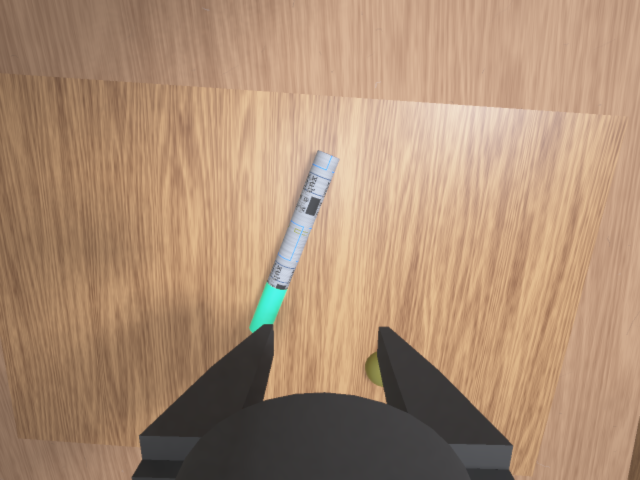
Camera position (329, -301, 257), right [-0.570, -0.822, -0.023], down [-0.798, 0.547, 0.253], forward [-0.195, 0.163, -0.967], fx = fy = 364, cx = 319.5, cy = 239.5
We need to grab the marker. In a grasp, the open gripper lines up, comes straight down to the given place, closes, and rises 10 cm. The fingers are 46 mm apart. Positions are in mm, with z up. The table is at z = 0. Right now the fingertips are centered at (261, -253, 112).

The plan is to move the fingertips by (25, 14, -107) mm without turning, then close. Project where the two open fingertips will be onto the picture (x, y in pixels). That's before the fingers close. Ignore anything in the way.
(259, 246) and (323, 247)

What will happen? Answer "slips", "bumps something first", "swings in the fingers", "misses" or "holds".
holds
